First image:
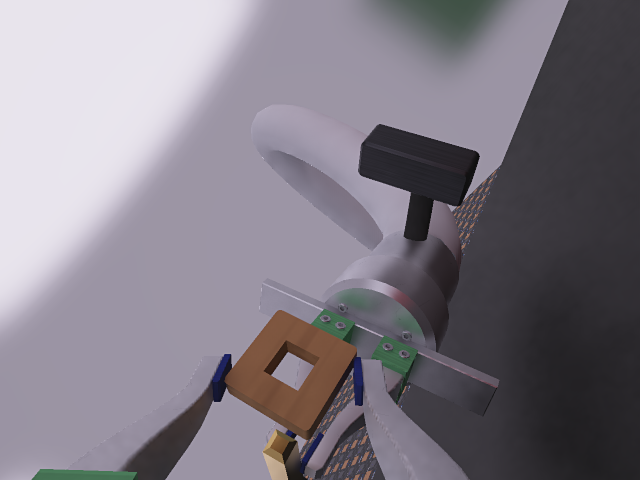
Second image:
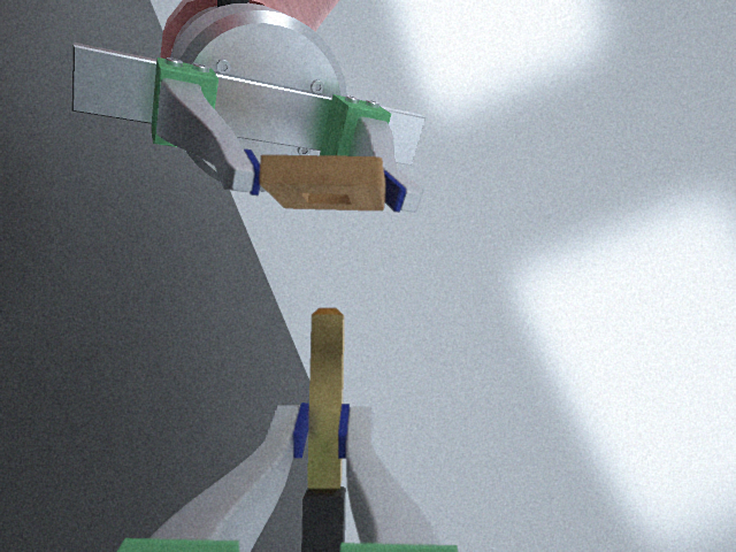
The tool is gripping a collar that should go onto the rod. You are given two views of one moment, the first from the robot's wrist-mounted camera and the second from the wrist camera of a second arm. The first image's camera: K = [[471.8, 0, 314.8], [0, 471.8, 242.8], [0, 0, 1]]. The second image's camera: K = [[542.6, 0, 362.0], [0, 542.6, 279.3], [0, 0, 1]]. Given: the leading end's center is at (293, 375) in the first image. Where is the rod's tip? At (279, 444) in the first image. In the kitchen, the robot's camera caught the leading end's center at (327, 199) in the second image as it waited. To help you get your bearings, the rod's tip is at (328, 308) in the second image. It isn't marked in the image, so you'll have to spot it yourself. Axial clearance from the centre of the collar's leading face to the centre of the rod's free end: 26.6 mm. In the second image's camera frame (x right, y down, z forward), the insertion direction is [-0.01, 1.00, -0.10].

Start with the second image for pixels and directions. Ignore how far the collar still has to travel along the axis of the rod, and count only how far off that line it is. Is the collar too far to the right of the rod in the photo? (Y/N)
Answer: N

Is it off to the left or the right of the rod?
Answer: left

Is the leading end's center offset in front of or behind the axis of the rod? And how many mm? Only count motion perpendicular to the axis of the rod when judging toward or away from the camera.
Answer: 12 mm in front

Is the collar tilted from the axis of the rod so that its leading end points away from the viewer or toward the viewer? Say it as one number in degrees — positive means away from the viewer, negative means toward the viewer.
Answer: 2

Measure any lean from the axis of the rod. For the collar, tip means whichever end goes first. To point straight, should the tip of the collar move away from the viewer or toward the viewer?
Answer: toward

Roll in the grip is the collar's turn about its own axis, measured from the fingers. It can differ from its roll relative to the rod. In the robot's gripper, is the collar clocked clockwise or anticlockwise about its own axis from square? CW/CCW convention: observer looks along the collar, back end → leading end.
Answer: Clockwise

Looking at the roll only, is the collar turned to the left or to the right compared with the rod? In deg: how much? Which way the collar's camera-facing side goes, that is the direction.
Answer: 3° left

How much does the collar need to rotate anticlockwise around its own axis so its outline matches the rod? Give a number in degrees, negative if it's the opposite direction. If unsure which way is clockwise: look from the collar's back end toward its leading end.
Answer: 3

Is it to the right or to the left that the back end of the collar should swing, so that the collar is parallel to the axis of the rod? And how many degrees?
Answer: 1° left

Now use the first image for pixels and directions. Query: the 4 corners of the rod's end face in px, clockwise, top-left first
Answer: (277, 434), (289, 441), (281, 454), (269, 447)

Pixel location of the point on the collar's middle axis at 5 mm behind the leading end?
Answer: (292, 367)

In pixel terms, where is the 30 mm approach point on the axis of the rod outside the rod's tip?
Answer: (270, 408)

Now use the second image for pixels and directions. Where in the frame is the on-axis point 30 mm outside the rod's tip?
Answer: (330, 197)

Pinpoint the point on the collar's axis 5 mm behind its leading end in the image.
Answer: (327, 179)

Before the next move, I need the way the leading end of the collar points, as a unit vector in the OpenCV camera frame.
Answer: [-0.04, 1.00, -0.07]

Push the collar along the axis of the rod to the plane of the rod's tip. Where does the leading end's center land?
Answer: (324, 305)

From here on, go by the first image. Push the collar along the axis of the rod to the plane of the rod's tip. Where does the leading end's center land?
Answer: (298, 410)

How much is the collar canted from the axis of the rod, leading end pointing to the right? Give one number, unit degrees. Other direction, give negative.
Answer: 0
